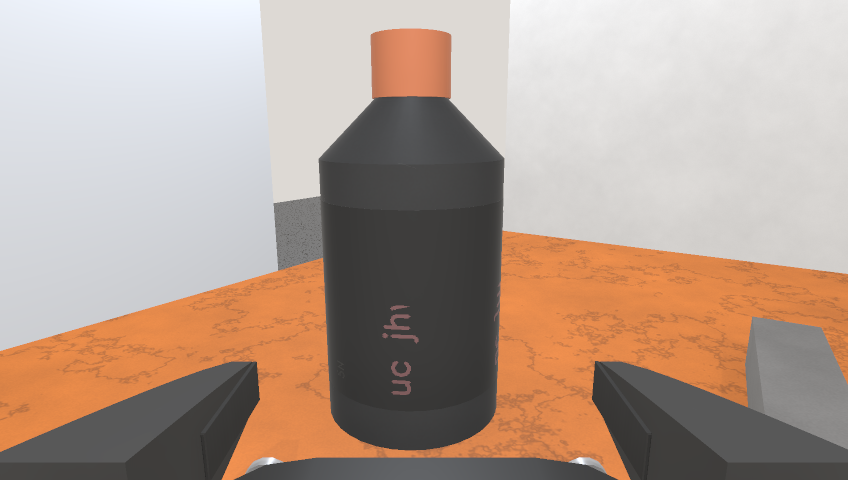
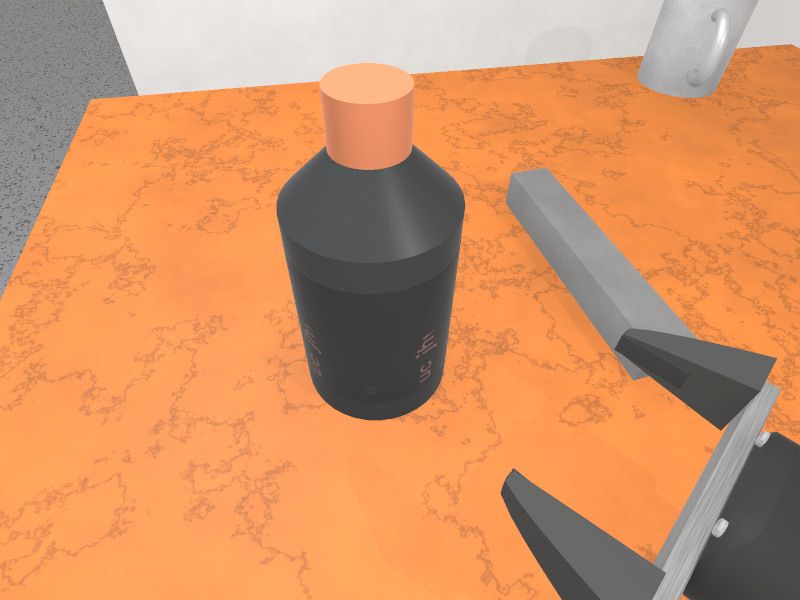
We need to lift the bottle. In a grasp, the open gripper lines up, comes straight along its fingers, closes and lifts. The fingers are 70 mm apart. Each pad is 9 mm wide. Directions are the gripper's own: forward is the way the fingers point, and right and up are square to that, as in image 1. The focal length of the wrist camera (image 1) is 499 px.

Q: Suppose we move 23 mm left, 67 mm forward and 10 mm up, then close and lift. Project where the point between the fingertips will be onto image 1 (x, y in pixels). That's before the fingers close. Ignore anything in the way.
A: (356, 253)

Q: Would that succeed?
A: No

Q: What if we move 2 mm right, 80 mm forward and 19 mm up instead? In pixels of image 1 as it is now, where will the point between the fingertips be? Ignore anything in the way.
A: (431, 219)

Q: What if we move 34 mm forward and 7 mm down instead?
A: (425, 342)
